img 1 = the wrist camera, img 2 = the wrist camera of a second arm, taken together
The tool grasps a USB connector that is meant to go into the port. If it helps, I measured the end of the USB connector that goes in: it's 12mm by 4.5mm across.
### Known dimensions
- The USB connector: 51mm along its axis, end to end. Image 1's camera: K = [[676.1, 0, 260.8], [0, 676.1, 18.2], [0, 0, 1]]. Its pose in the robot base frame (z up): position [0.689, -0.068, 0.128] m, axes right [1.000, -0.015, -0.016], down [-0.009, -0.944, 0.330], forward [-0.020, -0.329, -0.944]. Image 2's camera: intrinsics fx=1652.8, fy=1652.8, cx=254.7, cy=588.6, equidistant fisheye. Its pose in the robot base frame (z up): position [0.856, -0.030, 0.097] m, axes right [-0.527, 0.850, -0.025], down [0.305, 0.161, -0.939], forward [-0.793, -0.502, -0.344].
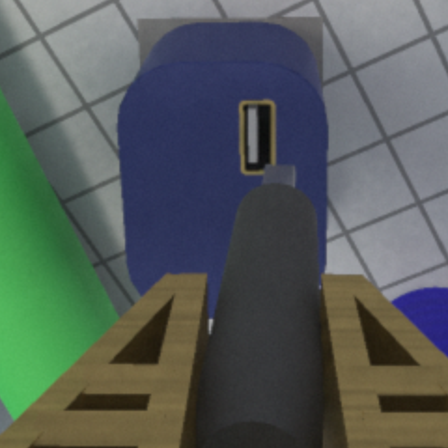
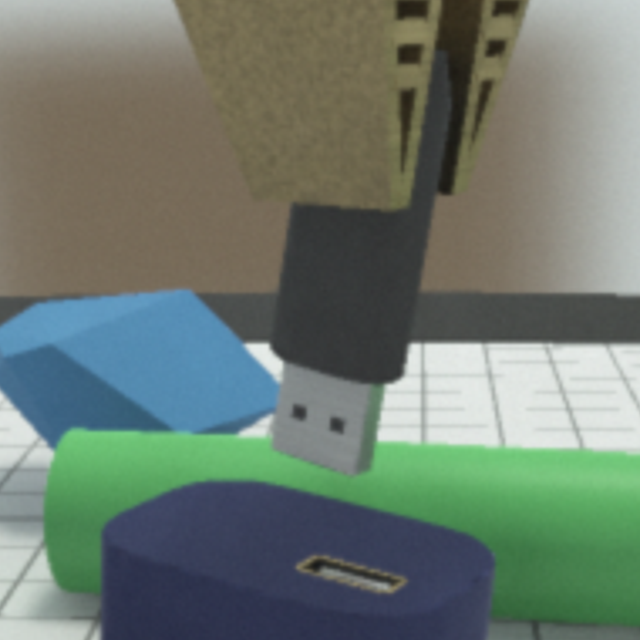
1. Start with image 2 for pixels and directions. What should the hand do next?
Swing the USB connector's back end 5.3° left, pivoting on its leading end. Move the USB connector 4.8 mm right and 1.5 mm to the far side. Then slide it straight in.
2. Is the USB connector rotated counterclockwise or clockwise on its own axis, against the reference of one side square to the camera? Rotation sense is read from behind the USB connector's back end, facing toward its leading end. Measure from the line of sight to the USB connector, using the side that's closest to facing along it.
Clockwise
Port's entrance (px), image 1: x=257, y=137
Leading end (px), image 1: x=279, y=202
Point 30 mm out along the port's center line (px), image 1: x=252, y=237
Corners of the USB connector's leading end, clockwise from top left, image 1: x=264, y=163, x=295, y=164, x=294, y=241, x=264, y=240
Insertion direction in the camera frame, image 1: [0.02, -0.24, 0.97]
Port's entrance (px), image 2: x=351, y=574
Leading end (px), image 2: x=320, y=460
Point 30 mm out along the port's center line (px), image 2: x=368, y=341
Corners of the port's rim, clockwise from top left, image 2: x=299, y=568, x=318, y=557, x=403, y=580, x=385, y=592
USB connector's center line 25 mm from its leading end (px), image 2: x=353, y=259
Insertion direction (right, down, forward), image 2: [-0.05, 0.92, 0.39]
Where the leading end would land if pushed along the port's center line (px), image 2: x=312, y=576
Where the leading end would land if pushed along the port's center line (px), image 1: x=279, y=157
